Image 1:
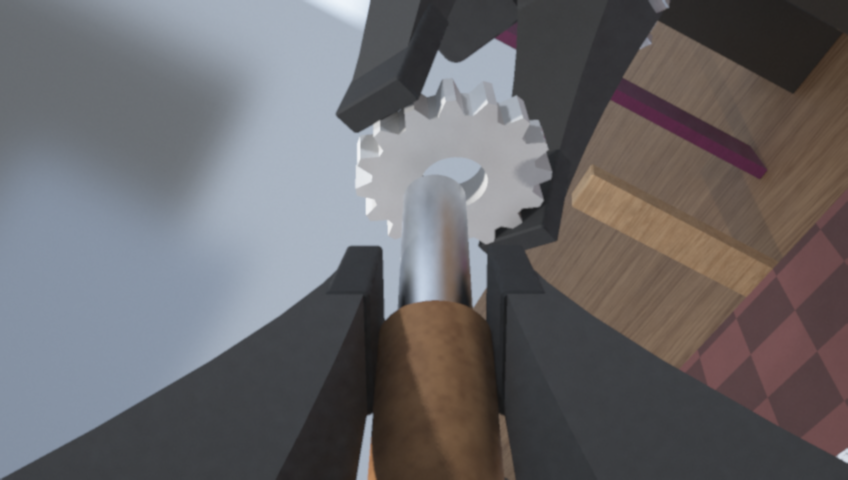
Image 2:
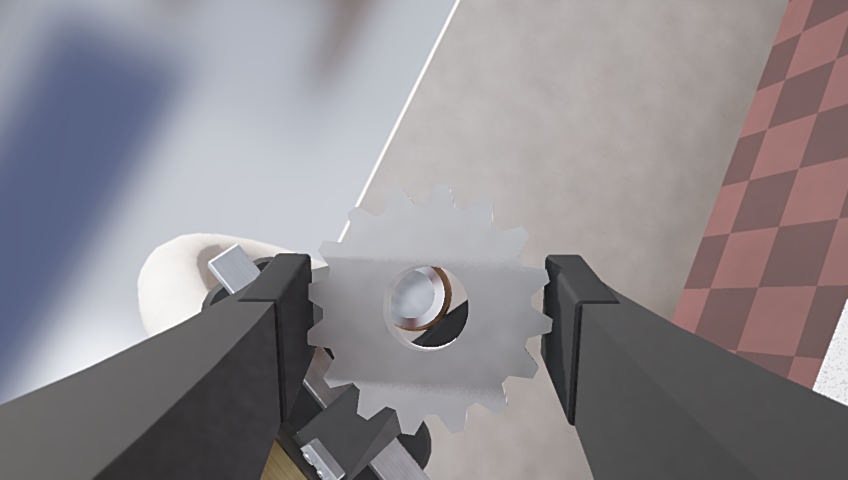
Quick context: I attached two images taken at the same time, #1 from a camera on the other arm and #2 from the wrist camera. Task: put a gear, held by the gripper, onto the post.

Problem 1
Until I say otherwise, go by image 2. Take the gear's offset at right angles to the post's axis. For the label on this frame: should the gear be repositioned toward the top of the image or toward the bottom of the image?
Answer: Top

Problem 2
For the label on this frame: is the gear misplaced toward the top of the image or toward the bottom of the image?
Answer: Bottom
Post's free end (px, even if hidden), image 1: (434, 194)
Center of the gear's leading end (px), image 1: (453, 183)
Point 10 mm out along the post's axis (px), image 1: (434, 168)
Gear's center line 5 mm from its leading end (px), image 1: (451, 169)
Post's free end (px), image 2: (410, 294)
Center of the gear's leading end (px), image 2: (430, 306)
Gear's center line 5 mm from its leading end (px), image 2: (427, 307)
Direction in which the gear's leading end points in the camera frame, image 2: [0.11, 0.08, 0.99]
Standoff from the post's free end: 5.8 mm
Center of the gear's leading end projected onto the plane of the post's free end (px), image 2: (430, 306)
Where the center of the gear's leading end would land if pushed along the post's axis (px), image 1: (454, 199)
